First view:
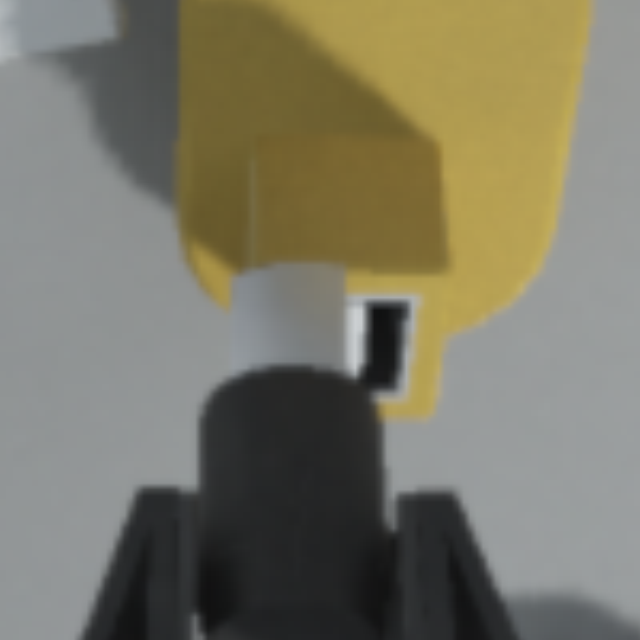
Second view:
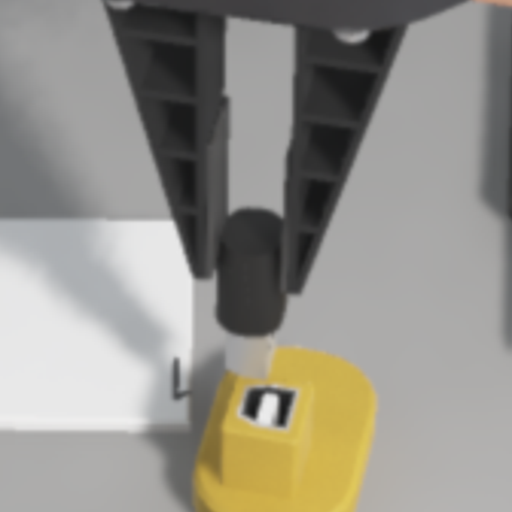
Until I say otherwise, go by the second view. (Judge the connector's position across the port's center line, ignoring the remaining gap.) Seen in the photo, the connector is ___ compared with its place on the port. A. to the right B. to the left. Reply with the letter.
B

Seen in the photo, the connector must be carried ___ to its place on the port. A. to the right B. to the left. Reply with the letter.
A

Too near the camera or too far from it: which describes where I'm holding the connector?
Too far from it.

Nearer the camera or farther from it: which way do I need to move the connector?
Nearer the camera.

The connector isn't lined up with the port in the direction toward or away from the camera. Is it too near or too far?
Too far
